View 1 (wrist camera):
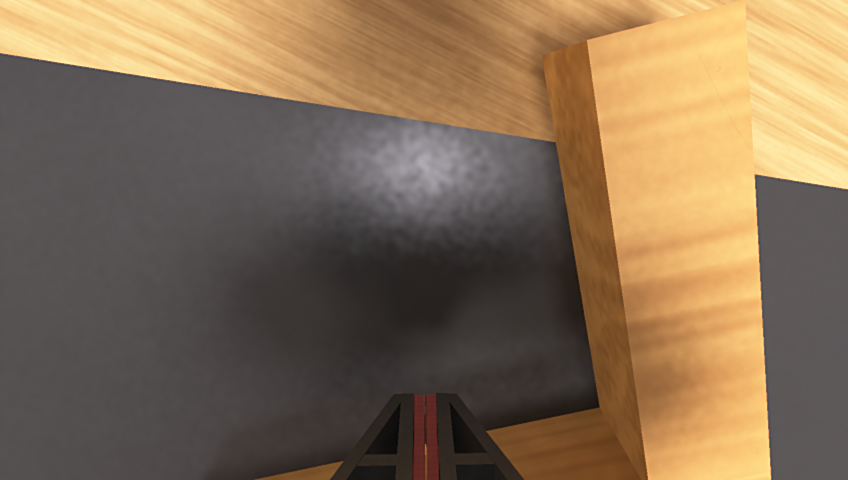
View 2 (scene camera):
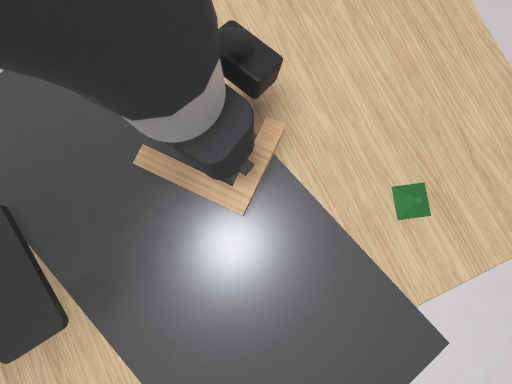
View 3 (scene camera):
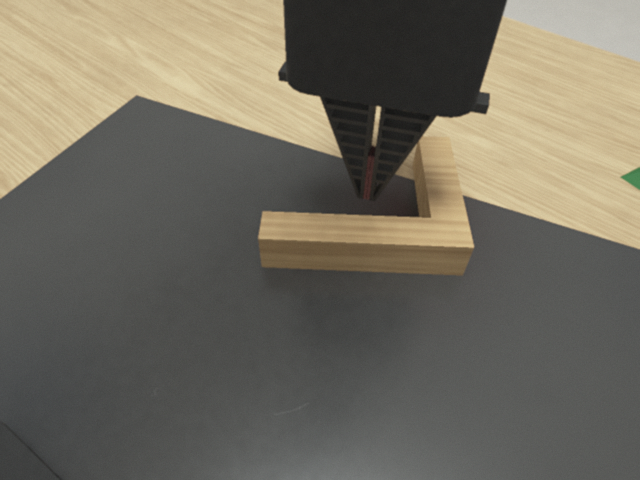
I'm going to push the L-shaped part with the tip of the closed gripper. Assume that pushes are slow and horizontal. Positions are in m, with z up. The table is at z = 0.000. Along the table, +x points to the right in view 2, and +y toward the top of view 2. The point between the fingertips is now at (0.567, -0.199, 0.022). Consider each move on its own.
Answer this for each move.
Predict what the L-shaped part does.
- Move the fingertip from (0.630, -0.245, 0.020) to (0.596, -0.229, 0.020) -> It slides along with almost no turn.
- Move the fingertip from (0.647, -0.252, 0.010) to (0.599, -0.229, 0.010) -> It slides along with almost no turn.
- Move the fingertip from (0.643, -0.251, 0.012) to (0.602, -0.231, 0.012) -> It slides along with almost no turn.
